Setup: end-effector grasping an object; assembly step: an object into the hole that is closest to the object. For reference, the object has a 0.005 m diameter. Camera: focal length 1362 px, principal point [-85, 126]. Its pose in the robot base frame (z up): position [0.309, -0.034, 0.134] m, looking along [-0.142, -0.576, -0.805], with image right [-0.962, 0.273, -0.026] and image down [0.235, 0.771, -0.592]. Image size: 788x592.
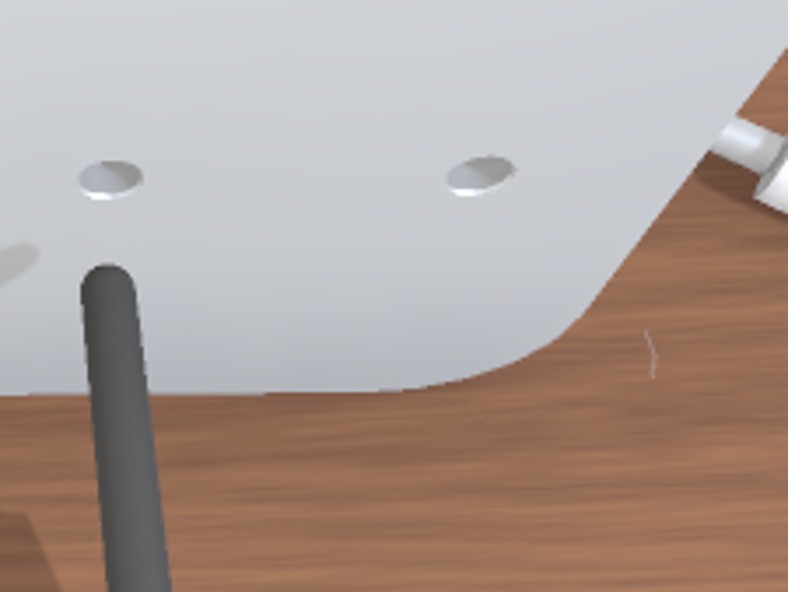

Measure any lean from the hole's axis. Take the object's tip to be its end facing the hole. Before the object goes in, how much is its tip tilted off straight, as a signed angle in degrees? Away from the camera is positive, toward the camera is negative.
+4°
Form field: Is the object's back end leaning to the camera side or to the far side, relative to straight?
The back end leans 4° to the camera side.
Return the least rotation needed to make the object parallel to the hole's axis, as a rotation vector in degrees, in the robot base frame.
[-4, 1, 0]
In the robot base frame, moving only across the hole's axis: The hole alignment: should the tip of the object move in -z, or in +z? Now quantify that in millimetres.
3.4 mm +z
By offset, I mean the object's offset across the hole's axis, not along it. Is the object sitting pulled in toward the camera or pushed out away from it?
Pushed out away from the camera, 3.3 mm.
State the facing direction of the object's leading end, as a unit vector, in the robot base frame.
[-0.28, -0.96, -0.08]
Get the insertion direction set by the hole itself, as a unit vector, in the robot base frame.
[-0.28, -0.96, 0.00]
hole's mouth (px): [109, 180]
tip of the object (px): [105, 269]
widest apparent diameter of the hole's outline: 62 px
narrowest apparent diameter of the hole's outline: 34 px
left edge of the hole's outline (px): [78, 183]
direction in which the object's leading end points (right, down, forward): [0.00, -0.76, 0.65]
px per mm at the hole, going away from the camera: 6.0
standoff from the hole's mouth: 7.5 mm
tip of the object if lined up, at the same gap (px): [116, 249]
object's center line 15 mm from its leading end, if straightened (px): [119, 423]
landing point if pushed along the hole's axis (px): [99, 200]
